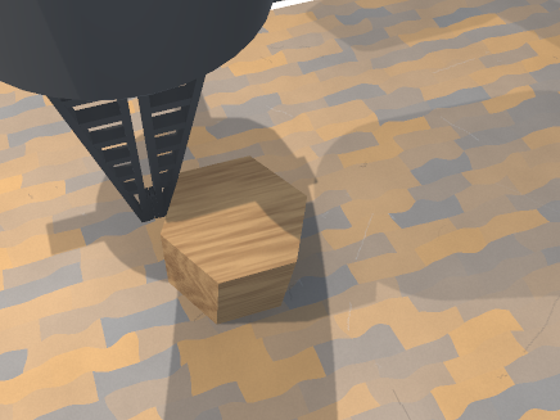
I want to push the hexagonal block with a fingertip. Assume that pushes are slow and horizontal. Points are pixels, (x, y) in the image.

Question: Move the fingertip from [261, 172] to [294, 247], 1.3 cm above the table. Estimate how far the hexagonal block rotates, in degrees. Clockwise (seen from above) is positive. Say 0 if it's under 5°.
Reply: 38
